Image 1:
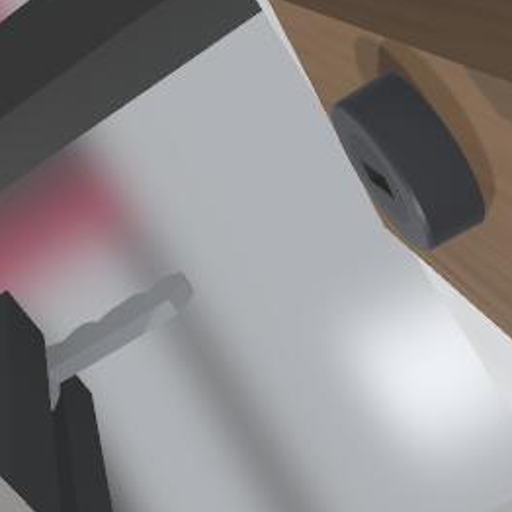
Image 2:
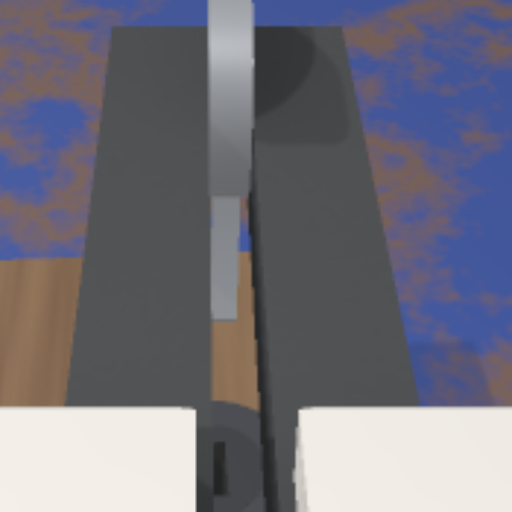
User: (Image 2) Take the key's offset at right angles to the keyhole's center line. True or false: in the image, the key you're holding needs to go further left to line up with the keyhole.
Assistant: True

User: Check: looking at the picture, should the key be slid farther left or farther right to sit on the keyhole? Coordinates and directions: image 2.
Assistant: Farther left
